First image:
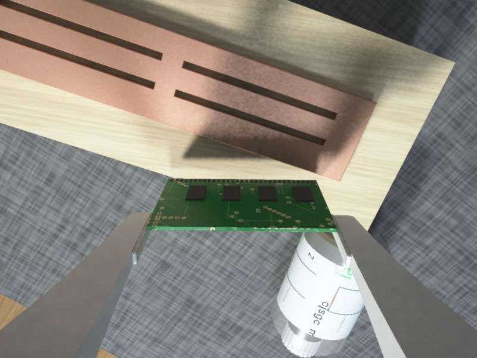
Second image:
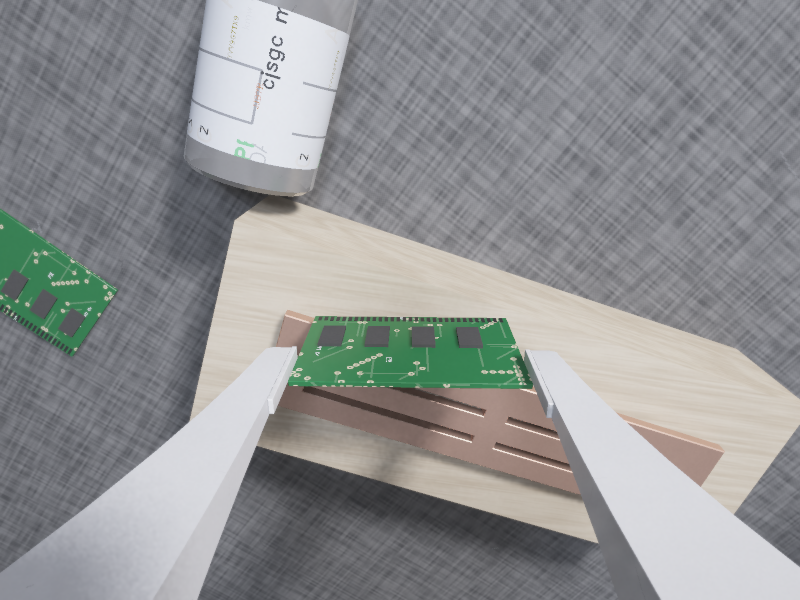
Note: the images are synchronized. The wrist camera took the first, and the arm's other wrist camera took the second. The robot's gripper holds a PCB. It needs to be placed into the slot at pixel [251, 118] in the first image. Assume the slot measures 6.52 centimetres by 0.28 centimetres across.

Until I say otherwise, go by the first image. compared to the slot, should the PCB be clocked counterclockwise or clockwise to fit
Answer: clockwise
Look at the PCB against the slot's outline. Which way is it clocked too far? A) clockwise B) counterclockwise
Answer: B
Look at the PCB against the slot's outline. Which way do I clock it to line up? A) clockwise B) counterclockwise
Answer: A
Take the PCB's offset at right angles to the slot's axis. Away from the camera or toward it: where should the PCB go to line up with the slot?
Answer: Toward it
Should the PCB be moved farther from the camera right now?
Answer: No
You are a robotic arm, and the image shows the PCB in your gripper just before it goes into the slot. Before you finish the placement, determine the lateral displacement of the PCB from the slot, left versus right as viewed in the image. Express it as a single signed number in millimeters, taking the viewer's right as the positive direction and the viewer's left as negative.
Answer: -4 mm
